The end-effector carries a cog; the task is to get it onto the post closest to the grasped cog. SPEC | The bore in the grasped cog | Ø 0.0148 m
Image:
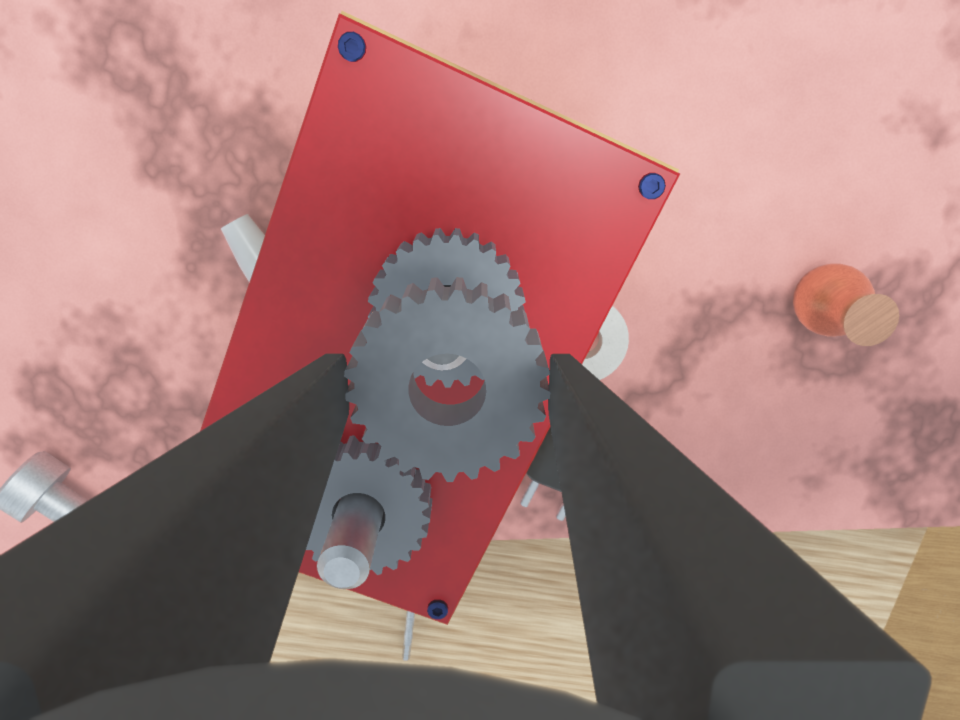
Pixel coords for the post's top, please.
(441, 345)

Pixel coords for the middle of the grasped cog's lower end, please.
(449, 371)

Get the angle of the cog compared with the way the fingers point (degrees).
0.0°

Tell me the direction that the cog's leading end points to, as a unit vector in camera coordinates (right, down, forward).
[0.00, -0.33, 0.94]

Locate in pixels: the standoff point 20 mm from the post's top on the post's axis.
(436, 379)

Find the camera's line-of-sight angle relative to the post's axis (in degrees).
18.6°

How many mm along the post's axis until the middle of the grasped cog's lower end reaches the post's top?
8 mm

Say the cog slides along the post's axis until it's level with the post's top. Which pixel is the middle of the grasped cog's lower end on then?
(451, 357)

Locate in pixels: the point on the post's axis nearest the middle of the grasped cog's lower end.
(439, 358)

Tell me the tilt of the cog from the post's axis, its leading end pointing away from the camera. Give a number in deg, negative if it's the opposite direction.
0.0

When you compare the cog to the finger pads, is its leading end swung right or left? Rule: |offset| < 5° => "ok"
ok

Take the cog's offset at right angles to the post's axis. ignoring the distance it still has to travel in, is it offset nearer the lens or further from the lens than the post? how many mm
further from the lens, 2 mm

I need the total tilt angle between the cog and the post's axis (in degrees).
0.0°
